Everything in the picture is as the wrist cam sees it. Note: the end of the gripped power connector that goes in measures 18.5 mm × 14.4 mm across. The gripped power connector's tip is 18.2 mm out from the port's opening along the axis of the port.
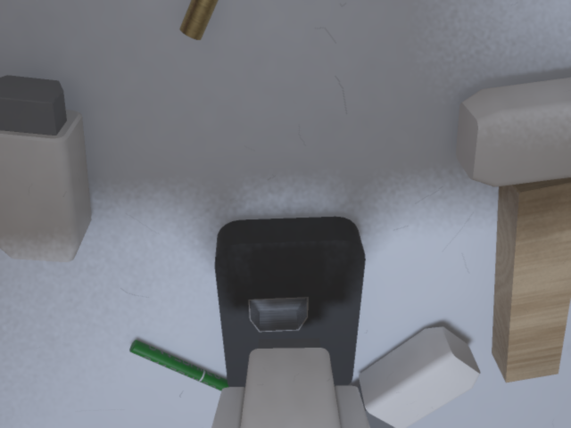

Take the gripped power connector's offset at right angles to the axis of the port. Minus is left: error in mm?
2.5 mm
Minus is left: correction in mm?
-2.5 mm
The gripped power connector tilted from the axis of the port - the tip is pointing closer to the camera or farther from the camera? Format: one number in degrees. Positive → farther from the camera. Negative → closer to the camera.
+19.2
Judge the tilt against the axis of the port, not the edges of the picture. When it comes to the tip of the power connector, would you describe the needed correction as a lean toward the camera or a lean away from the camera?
Toward
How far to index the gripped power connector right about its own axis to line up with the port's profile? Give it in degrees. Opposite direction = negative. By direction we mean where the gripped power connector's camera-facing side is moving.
0.0
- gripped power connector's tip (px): [289, 358]
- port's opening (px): [278, 315]
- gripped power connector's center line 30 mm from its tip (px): [290, 423]
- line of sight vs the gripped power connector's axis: 31.6°
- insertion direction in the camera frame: [-0.05, -0.57, 0.82]
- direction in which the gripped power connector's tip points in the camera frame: [0.00, -0.27, 0.96]
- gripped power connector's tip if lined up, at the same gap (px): [281, 358]
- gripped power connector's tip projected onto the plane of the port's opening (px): [286, 315]
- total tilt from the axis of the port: 19.3°
